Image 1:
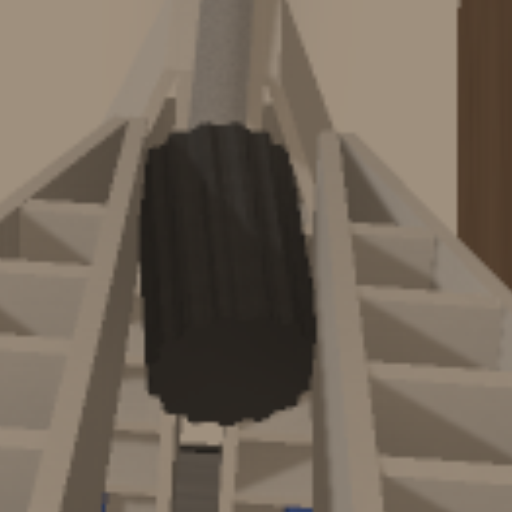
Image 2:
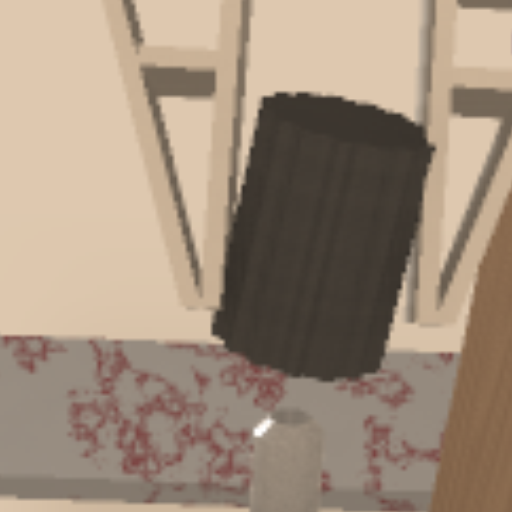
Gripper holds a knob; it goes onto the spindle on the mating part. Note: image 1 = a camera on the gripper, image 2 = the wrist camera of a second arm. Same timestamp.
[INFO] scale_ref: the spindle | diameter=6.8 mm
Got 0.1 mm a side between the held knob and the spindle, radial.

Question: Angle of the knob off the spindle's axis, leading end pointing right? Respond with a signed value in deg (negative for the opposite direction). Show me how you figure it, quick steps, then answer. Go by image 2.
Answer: Leading end at (296, 342)
20 mm back along its center line: (342, 150)
If it were straight, that would be at (310, 146)
The difference has a component of 32.4 px right
At about 10.61 px/mm, that's 32.4 / 10.61 = 3.1 mm
Its back end leans asin(3.1 / 20) = 9° that way, so its leading end points left
Answer: -9
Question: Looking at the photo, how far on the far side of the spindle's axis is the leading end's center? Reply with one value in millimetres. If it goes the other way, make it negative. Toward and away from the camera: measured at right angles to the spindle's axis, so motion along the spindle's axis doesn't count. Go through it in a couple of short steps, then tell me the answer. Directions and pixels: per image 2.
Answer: Image 2: leading end at (296, 342), spindle at (290, 416)
Image 1: leading end at (213, 177), spindle at (214, 155)
Let g be the gap along the axis, d the offset away from image 2's camera, and s the offset to the right in image 2
s ≈ 0.1 mm
In image 2 it looks 7.2 mm out along the axis: 0.91 g + 0.42 d = 7.2
In image 1 it looks 2.2 mm out along the axis: 0.76 g - 0.65 d - 0.01 s = 2.2
Solving: g = 6.2 mm, d = 3.8 mm
Answer: 3.8
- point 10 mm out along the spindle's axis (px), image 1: (209, 229)
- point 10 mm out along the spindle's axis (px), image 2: (297, 319)
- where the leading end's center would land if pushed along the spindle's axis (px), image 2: (292, 400)
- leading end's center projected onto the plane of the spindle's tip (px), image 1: (217, 132)
